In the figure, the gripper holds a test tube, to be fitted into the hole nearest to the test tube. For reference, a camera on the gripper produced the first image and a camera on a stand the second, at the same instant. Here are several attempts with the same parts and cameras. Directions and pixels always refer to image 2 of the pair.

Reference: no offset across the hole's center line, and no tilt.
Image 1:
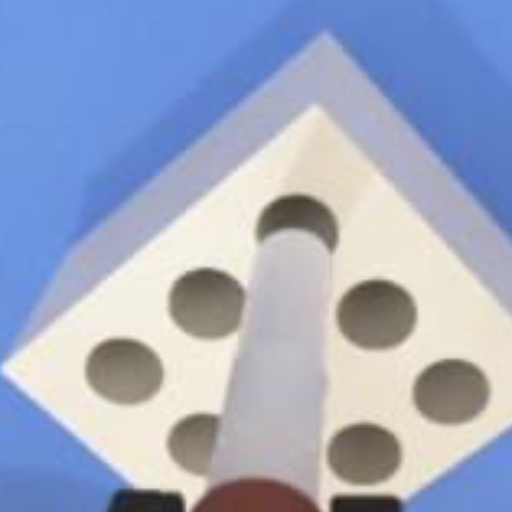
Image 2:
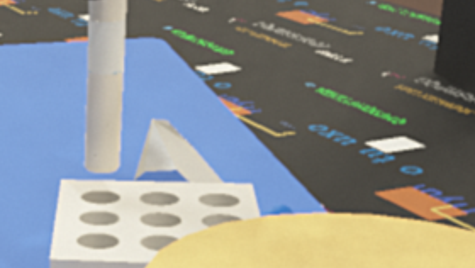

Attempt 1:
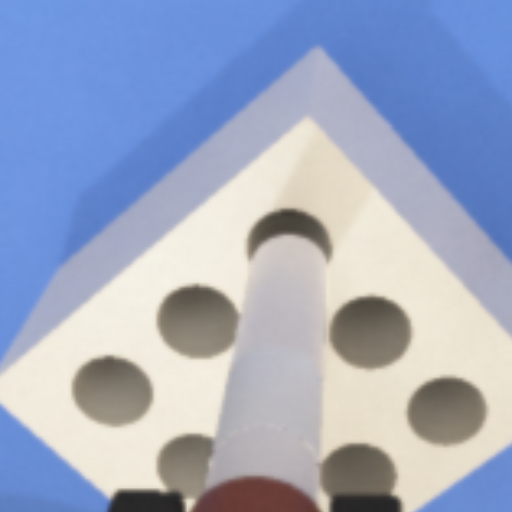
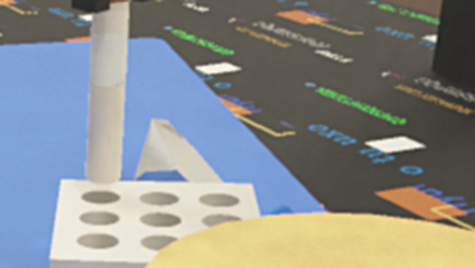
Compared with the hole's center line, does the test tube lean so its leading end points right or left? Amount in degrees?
0 deg
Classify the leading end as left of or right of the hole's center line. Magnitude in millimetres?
1 mm right
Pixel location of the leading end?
[102, 179]
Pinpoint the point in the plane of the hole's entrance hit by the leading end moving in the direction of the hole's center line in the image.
[102, 197]

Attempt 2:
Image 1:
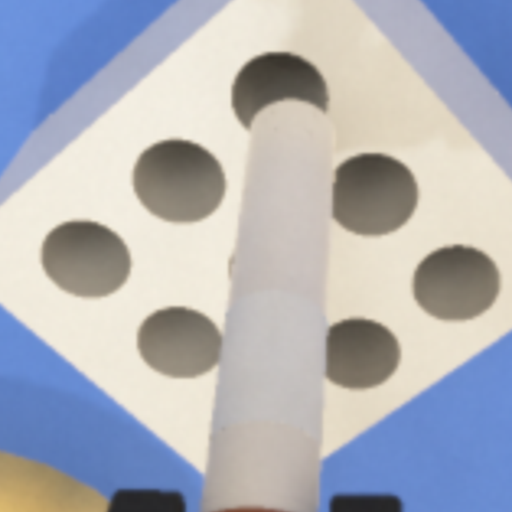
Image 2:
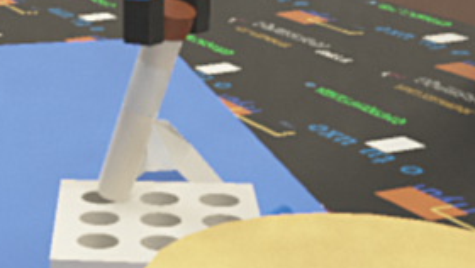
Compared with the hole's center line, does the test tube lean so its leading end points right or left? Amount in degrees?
13 deg left
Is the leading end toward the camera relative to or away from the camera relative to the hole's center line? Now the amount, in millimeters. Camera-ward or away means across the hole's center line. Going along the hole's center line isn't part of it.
1 mm toward
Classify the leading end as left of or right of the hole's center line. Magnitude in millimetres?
4 mm right
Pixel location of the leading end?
[112, 192]
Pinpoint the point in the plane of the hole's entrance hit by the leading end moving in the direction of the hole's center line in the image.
[112, 198]
